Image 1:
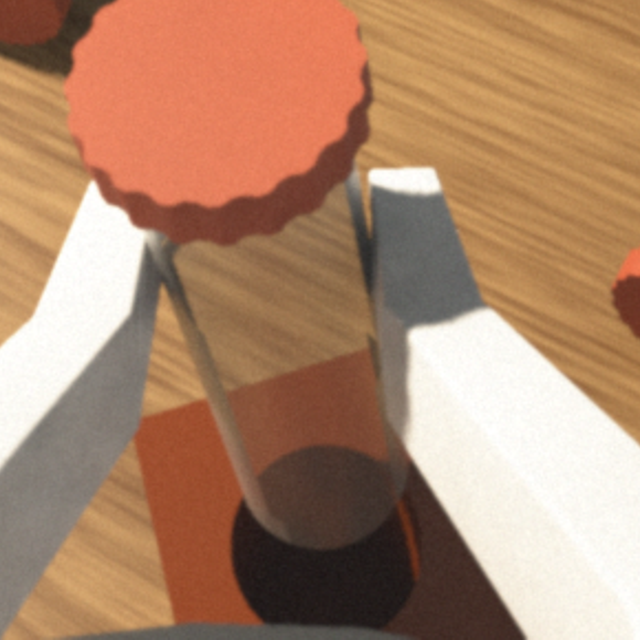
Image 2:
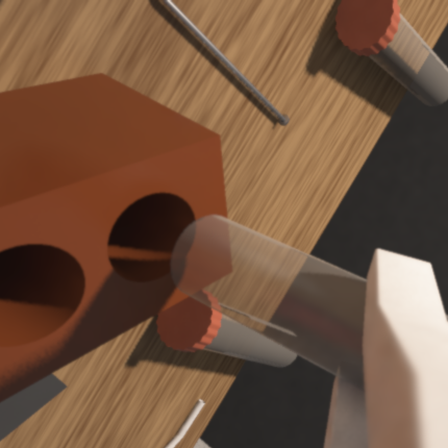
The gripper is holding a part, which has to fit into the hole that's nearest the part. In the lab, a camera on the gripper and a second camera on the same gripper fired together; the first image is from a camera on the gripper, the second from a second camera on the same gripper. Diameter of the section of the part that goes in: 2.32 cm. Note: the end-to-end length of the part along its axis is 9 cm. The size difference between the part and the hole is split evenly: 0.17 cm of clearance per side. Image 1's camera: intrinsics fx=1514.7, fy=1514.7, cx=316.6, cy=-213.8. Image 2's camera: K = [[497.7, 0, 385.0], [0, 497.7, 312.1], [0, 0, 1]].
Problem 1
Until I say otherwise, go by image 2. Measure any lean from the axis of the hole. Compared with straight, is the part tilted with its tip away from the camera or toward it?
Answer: It's tilted with its tip away from the camera.
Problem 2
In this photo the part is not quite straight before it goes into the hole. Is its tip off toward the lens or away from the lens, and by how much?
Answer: Away from the lens, 2°
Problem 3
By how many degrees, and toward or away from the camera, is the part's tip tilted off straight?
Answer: 2 degrees, away from the camera.
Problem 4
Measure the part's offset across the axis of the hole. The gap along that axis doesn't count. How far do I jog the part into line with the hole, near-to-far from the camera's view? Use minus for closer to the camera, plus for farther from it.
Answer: -4.9 mm
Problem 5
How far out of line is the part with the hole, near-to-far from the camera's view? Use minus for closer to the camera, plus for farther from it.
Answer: +4.9 mm
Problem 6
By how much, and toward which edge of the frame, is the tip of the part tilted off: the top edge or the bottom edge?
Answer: 6° toward the bottom edge
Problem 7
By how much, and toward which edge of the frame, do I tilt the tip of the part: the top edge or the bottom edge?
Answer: 6° toward the top edge
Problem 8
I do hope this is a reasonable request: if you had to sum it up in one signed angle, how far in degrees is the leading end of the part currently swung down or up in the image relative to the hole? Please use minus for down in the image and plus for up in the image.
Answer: -6°
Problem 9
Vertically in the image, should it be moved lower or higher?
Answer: Lower
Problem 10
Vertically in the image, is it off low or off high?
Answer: High
